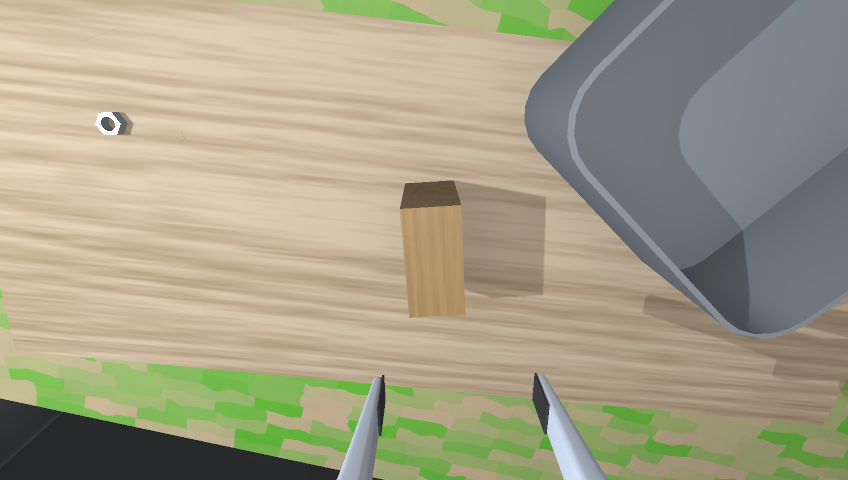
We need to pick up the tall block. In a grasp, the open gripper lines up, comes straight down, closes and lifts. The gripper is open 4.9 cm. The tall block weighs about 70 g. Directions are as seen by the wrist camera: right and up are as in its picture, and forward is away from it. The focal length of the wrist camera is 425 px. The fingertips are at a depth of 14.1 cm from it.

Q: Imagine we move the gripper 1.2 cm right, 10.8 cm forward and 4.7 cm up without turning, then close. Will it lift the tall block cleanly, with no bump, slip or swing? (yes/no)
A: no

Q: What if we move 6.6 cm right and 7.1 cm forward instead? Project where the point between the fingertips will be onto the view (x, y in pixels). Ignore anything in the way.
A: [580, 337]

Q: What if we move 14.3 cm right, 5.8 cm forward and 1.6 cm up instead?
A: [754, 310]
